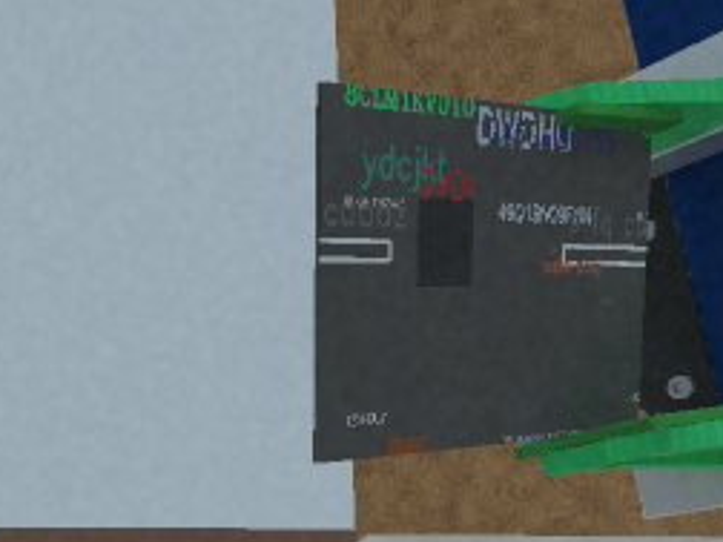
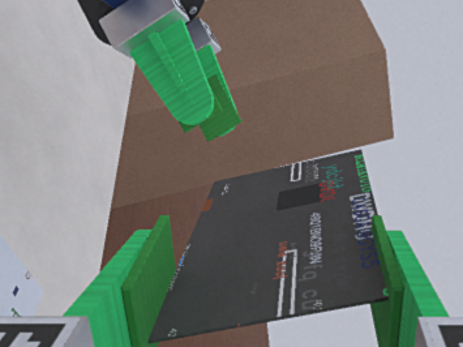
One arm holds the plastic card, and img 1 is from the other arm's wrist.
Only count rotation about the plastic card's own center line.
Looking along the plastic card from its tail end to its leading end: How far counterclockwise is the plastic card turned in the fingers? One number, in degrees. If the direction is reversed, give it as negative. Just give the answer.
13.7
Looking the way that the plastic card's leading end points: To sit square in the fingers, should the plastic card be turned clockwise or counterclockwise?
clockwise
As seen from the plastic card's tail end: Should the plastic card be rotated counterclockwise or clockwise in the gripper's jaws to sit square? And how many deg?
13.7° clockwise
